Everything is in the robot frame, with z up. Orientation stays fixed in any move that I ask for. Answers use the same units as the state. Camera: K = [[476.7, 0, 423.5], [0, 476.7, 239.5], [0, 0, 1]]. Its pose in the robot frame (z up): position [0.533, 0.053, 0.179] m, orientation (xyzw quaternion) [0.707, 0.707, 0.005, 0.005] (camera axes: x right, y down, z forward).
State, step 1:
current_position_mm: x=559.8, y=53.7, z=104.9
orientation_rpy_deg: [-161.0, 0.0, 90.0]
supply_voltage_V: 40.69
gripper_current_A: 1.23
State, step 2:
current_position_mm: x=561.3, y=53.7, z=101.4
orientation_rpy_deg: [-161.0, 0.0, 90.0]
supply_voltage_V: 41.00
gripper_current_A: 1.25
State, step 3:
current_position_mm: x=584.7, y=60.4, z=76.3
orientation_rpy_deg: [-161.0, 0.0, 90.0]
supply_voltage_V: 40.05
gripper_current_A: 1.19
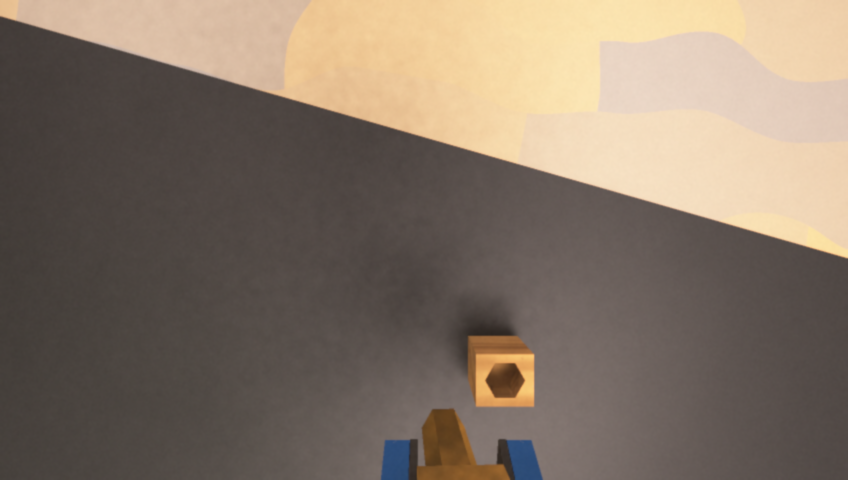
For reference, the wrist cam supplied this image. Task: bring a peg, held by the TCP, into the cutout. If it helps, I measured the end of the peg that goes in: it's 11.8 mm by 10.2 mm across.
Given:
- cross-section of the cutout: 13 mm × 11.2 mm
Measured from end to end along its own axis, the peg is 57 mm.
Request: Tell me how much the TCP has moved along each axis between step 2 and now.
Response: x=23.4, y=6.7, z=-25.1
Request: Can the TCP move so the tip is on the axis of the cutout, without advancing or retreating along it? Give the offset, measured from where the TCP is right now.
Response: x=-6.2, y=20.7, z=0.0
